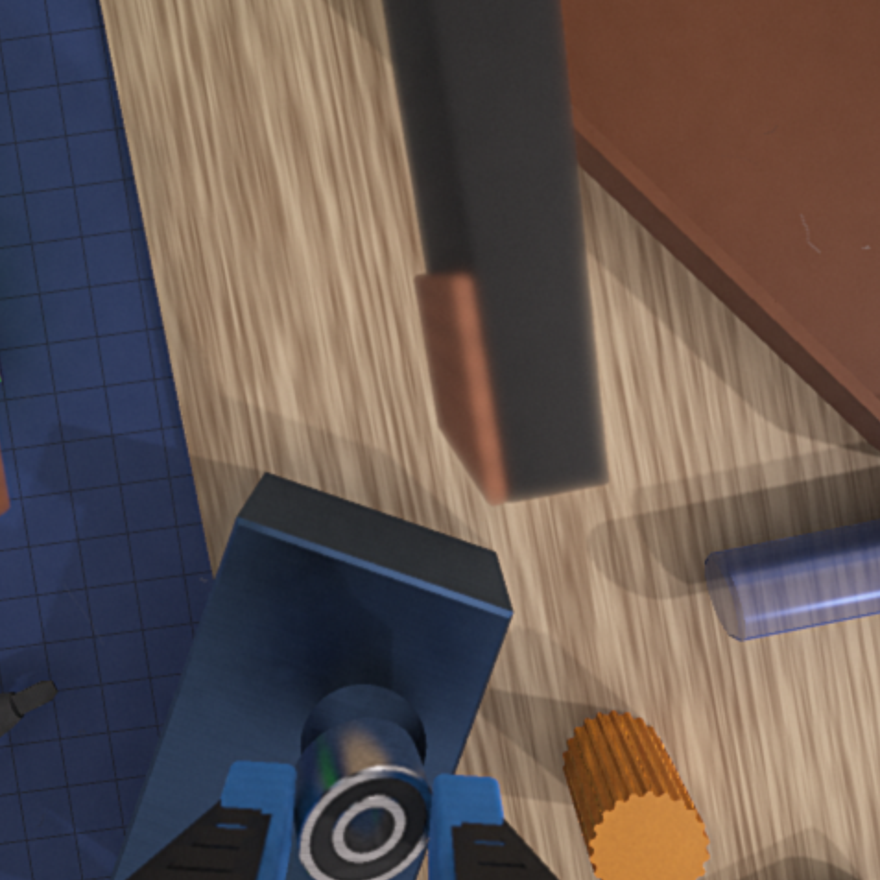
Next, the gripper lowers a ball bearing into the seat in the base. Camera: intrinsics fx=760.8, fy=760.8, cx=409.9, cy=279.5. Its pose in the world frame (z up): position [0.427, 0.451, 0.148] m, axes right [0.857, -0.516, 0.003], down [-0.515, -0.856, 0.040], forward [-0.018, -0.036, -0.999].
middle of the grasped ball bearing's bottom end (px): x=354, y=776
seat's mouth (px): x=363, y=746
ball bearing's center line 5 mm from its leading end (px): x=362, y=803
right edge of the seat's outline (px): x=426, y=751
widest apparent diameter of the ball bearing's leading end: 137 px
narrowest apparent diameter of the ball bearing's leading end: 103 px
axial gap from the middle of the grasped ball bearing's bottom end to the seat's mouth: 0.0099 m
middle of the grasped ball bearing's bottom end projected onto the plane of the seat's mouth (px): x=359, y=734
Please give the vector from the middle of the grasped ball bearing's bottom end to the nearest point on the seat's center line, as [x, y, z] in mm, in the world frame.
[-0.4, -2.1, 0.0]
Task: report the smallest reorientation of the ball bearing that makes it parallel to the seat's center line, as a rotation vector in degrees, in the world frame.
[-16, -9, 0]
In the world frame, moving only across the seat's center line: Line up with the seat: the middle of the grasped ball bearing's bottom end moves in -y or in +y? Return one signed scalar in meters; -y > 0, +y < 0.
0.0021
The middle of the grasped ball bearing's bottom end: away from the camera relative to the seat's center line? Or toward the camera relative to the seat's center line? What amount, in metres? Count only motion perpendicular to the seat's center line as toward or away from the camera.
toward, 0.0019 m
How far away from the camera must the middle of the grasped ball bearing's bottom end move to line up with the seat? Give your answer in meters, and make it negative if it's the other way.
0.0019
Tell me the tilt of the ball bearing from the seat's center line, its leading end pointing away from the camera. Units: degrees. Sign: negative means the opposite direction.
-7.7
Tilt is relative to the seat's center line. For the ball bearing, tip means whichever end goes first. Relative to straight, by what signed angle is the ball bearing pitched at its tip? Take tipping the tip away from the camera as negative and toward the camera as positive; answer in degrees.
+7.7°
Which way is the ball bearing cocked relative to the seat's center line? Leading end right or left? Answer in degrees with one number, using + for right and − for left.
-17.2
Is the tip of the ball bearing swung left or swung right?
It's swung left.
